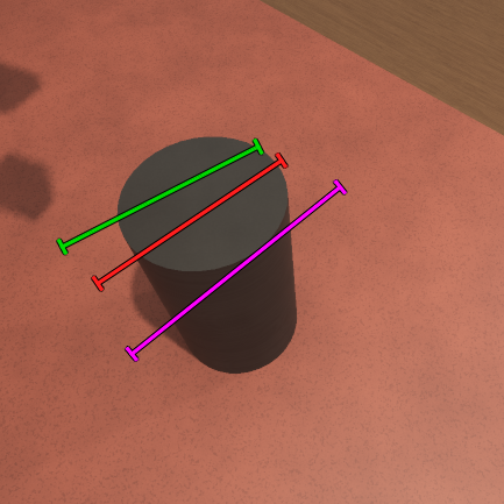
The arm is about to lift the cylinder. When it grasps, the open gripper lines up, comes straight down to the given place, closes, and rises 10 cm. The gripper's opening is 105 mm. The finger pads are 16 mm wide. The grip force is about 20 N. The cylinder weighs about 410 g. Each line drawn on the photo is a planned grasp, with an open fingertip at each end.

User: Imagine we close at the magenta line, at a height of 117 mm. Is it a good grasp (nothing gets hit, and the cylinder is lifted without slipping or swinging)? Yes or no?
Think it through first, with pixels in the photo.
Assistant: Open fingertips: (131, 354) and (340, 187)
Way in: clear.
The fingers overlap it by 3 mm from their tips.
They only catch its edge, so the first finger pushes it aside.
Answer: No
